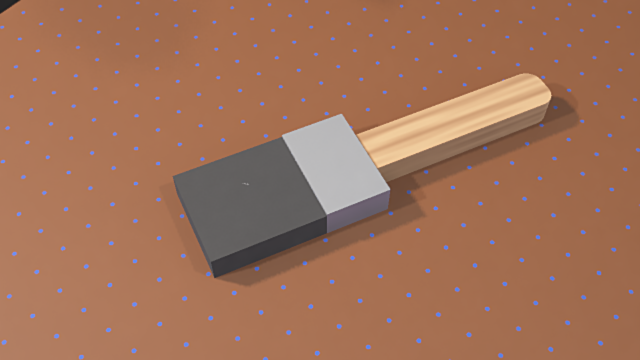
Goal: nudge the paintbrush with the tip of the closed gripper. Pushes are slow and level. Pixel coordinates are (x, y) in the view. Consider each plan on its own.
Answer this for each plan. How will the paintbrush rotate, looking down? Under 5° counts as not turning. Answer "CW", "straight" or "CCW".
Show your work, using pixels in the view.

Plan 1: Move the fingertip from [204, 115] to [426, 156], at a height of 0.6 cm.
Center of mass: [351, 165]
Looking along the push, its line passes 1.2 cm left of the center of mass.
Pushing on the left turns it clockwise.
Answer: CW

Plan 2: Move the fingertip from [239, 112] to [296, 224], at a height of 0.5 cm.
Center of mass: [351, 165]
Looking along the push, its line passes 3.0 cm right of the center of mass.
Pushing on the right turns it counterclockwise.
Answer: CCW
